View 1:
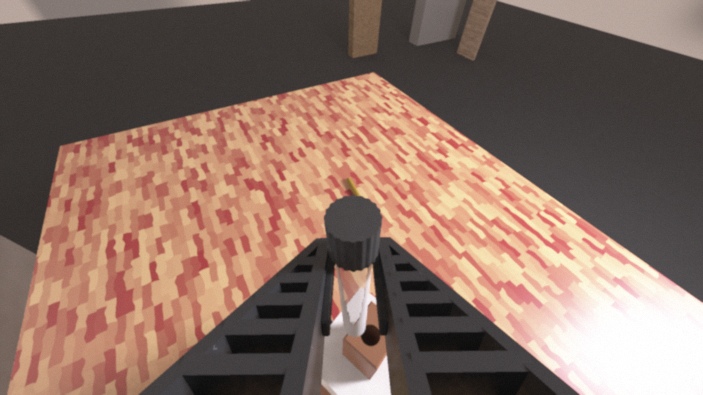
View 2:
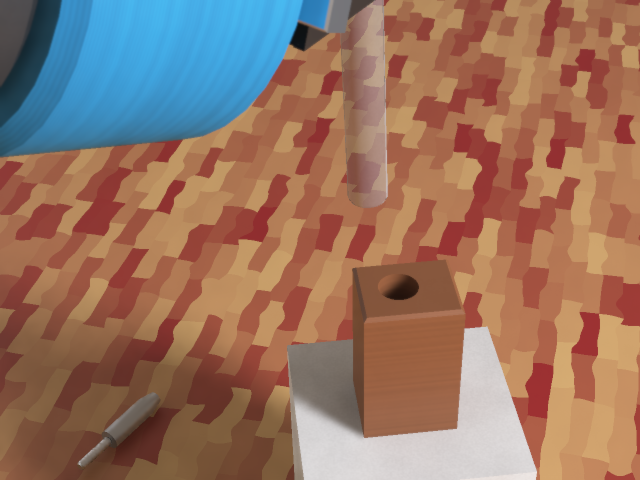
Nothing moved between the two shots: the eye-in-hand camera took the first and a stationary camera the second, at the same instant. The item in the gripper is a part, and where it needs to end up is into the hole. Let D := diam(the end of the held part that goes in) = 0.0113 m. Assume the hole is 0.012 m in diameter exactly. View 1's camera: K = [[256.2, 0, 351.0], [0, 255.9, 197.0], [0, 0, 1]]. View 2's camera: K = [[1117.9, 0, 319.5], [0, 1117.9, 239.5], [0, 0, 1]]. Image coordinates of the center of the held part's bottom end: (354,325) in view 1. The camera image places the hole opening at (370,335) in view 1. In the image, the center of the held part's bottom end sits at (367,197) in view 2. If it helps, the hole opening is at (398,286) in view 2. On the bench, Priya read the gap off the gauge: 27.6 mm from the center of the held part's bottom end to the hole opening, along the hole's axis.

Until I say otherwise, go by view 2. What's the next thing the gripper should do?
Move the part 9.1 mm to the right and 5.8 mm nearer to the camera. Then push it straight in.
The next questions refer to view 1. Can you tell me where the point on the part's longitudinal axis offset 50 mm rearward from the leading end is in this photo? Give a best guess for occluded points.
(354,287)
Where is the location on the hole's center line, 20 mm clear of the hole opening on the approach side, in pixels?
(373,325)
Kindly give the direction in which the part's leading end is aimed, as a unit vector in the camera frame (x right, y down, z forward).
[0.01, 0.66, 0.75]
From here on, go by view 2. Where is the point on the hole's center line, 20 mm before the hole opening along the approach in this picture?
(399,232)
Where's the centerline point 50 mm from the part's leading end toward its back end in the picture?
(362,35)
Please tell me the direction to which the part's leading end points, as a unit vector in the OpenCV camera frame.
[0.05, 0.81, 0.58]
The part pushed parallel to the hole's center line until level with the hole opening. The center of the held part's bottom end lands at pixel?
(367,273)
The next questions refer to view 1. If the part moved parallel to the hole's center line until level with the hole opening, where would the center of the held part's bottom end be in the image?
(352,338)
